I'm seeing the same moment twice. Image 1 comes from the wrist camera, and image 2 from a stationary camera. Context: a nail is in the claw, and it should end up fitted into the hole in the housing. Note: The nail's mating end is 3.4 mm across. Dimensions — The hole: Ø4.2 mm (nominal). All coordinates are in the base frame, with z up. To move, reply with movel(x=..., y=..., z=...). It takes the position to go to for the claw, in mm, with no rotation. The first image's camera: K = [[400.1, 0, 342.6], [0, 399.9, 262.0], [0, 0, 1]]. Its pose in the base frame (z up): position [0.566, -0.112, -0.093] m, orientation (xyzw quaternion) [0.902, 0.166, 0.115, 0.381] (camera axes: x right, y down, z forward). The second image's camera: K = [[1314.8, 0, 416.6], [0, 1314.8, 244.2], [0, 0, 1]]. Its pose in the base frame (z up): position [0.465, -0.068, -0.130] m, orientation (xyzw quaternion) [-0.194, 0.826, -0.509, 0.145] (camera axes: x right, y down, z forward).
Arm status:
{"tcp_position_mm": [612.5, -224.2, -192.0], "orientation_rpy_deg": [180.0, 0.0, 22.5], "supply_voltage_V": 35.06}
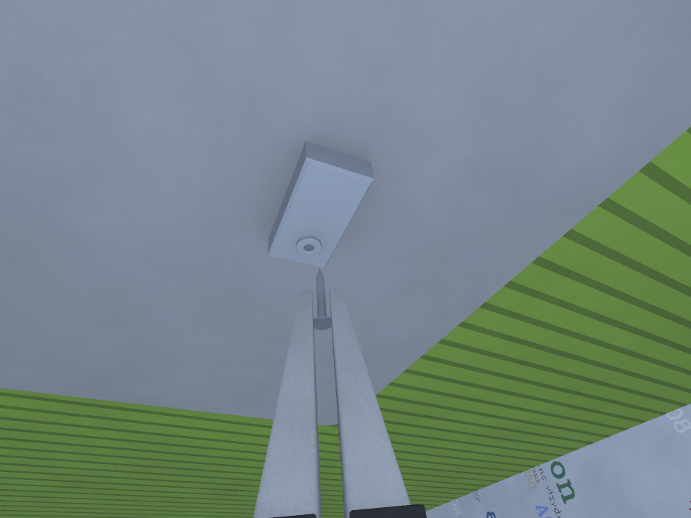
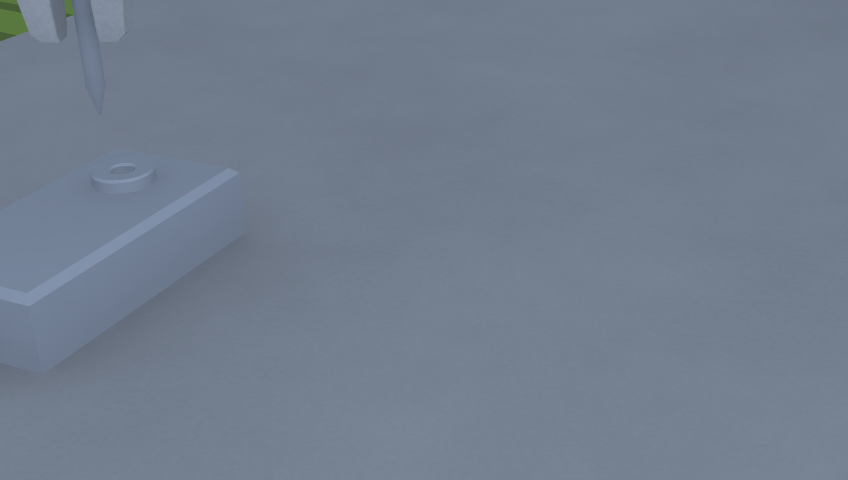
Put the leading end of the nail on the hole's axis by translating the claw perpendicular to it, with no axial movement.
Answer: movel(x=607.3, y=-221.9, z=-192.0)
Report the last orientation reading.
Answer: [180.0, 0.0, 22.5]
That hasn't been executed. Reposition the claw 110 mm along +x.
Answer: movel(x=722.5, y=-224.2, z=-192.0)
